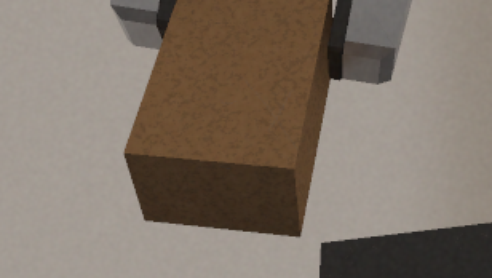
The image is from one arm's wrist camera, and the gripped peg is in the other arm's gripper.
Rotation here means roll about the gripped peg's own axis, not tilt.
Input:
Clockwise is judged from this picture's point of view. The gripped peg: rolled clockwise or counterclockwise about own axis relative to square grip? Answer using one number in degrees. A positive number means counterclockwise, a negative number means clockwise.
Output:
5.1
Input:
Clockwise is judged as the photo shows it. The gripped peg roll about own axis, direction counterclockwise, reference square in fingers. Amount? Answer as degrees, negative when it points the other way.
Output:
5.1
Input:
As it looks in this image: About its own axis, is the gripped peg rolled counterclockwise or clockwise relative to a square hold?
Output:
Counterclockwise
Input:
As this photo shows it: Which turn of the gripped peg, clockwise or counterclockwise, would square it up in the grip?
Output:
Clockwise
